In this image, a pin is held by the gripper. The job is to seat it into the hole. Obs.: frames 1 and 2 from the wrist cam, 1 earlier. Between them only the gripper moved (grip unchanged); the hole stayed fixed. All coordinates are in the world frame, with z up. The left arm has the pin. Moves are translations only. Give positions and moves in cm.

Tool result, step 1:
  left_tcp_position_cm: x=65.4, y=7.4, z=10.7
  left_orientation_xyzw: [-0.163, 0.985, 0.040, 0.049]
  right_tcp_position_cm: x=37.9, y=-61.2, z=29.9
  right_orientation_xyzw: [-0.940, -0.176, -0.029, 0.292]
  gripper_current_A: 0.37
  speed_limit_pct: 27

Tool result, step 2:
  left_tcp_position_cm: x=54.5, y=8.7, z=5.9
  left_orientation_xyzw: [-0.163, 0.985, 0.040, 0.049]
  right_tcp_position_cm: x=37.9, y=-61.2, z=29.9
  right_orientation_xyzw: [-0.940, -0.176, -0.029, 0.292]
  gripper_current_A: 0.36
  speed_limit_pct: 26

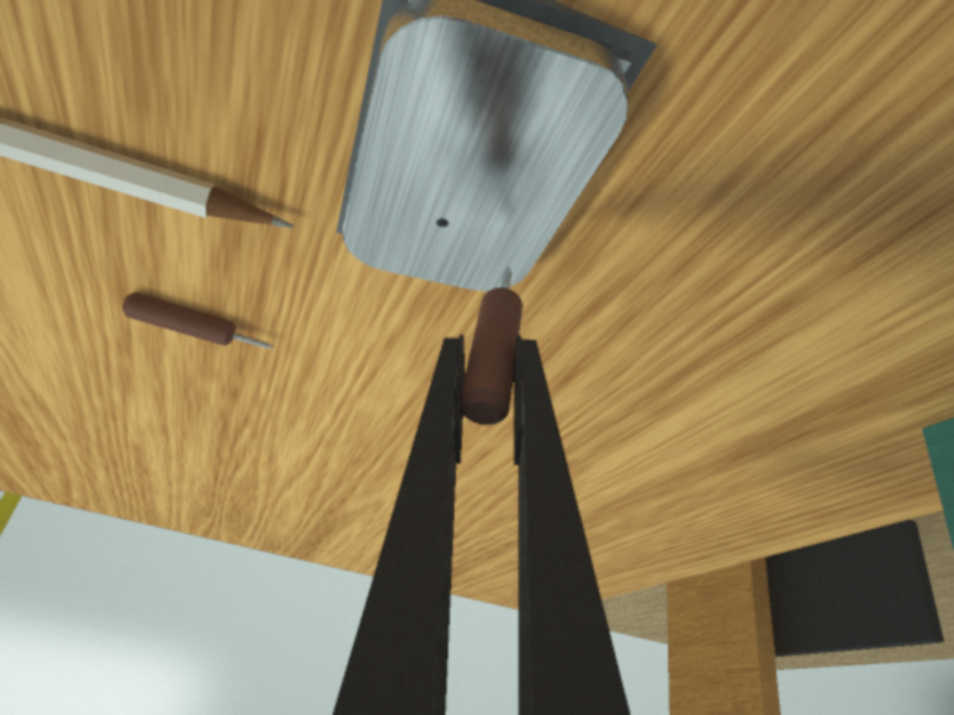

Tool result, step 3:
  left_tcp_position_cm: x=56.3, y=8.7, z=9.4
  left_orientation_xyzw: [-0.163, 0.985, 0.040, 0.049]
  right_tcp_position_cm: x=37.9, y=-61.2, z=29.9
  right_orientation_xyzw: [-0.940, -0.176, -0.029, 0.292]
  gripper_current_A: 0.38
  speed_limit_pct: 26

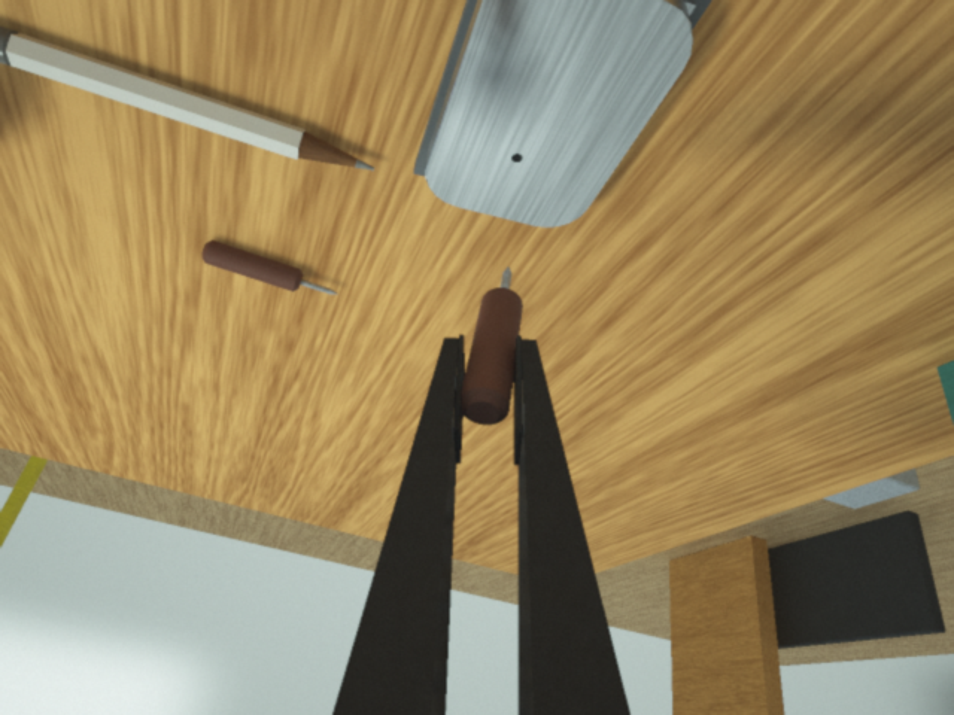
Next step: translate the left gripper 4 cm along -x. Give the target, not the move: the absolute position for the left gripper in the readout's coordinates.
x=52.3, y=8.7, z=9.4
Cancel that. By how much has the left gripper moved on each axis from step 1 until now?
x=-9.1, y=1.3, z=-1.3
